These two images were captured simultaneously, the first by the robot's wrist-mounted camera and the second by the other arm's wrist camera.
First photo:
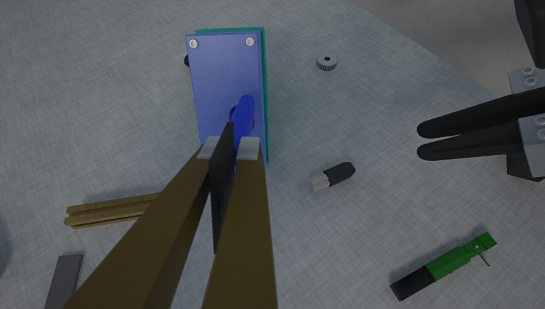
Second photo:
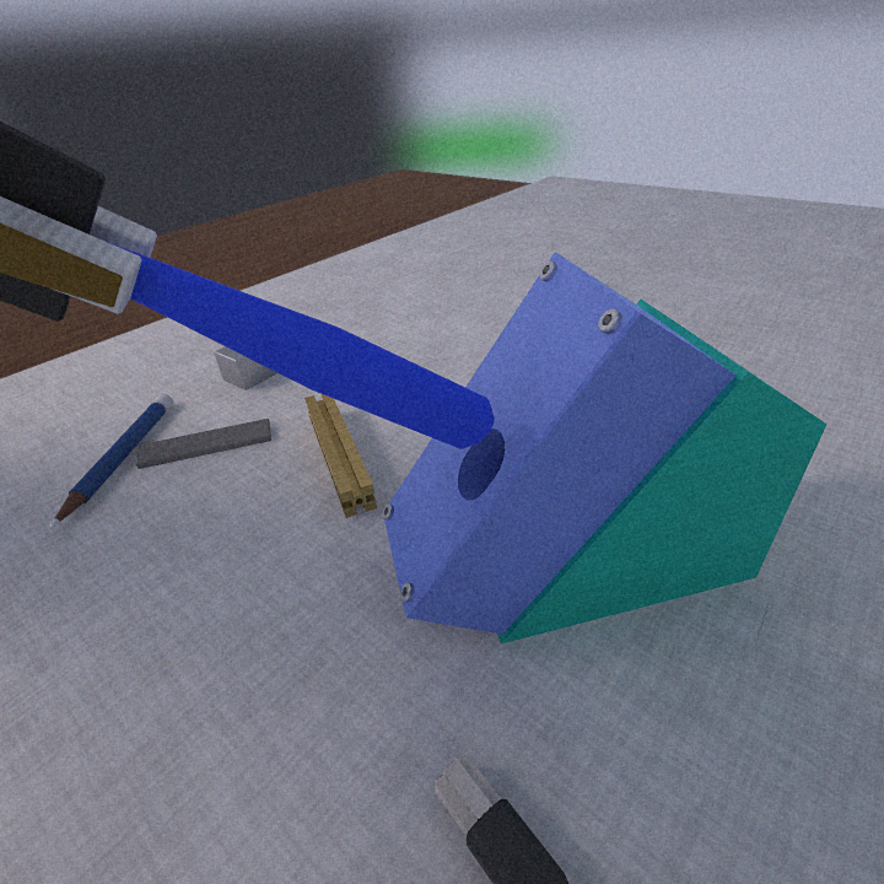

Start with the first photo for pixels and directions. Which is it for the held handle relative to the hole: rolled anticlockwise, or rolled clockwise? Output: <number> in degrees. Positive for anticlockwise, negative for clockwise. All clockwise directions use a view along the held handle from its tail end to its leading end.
-3
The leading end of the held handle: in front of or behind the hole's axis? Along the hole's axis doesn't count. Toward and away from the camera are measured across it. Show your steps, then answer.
The first photo: leading end at (247, 104), hole at (241, 119)
The second photo: leading end at (483, 427), hole at (480, 464)
Let g be the gap along the axis, d the offset away from the first photo's camera, and s the offset to the right in the first photo
s ≈ 0.7 mm
In the first photo it looks -11.2 mm out along the axis: 0.31 g + 0.95 d = -11.2
In the second photo it looks 2.6 mm out along the axis: 0.84 g + 0.41 d - 0.36 s = 2.6
Solving: g = 10.9 mm, d = -15.3 mm
So: In front
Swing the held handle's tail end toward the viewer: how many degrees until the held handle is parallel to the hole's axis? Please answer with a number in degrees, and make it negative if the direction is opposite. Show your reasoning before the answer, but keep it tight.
If it were straight, the held handle would be seen about 15° from end-on
It's seen about 13° from end-on
Its tail end leans 15 - 13 = 2° toward the viewer, so its leading end points away from the viewer
So: -2
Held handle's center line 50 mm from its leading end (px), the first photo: (241, 125)
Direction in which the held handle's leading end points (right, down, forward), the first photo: [-0.01, -0.37, 0.93]
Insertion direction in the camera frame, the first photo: [0.00, -0.40, 0.91]
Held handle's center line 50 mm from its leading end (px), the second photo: (312, 353)
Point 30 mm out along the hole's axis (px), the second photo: (393, 433)
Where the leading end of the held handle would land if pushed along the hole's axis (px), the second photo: (513, 440)
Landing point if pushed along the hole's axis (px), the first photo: (248, 101)
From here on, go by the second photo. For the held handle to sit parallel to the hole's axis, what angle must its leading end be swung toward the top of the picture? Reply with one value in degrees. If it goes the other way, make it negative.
1
